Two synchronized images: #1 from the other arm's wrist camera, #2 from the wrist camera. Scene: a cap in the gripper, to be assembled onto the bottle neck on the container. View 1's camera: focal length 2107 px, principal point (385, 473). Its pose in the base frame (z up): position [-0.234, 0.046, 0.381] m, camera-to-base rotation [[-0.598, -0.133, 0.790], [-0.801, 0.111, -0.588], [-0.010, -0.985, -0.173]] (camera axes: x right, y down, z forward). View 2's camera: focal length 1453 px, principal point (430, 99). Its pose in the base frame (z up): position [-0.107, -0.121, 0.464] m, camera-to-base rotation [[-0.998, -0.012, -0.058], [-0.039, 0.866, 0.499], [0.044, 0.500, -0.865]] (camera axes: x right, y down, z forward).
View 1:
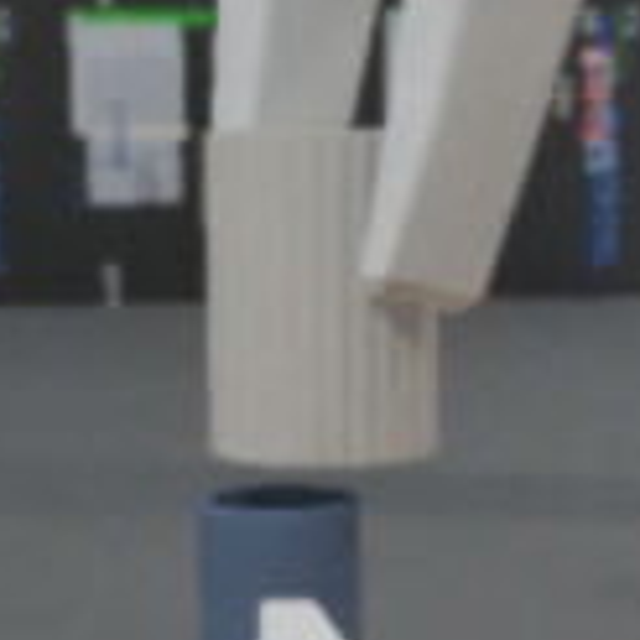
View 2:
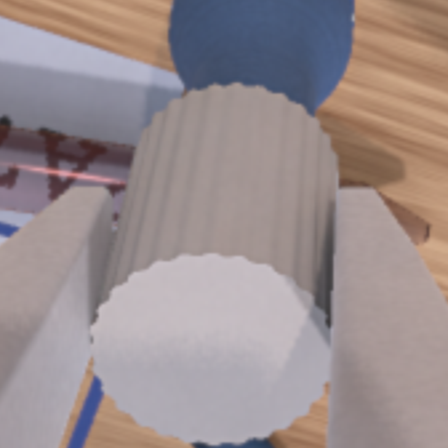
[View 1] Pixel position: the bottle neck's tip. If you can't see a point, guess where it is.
(278, 498)
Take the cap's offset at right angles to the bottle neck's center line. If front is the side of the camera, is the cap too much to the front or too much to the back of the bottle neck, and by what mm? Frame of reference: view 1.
Too much to the back, 2.7 mm.
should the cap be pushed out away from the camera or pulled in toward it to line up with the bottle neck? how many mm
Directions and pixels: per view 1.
pulled in toward the camera, 2.7 mm
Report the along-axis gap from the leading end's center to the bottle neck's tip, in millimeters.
3.6
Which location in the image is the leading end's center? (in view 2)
(236, 172)
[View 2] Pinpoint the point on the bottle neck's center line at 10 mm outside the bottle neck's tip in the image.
(234, 256)
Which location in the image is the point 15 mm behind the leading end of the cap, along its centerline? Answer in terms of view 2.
(223, 272)
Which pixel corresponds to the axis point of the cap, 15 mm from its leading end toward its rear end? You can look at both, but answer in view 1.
(322, 260)
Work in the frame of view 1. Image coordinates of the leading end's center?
(324, 447)
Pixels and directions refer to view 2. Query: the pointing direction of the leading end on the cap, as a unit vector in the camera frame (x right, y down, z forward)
[-0.05, -0.49, 0.87]
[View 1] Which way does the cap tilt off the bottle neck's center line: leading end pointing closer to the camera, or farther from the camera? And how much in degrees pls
0.3° closer
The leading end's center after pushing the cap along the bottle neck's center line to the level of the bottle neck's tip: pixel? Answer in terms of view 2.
(239, 151)
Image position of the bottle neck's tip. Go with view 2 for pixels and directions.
(241, 192)
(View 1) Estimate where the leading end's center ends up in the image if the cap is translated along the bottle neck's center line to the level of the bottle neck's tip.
(324, 491)
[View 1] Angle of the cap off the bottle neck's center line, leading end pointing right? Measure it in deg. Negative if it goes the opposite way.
-0.4
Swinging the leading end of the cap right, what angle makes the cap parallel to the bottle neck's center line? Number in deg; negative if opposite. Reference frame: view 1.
0.4
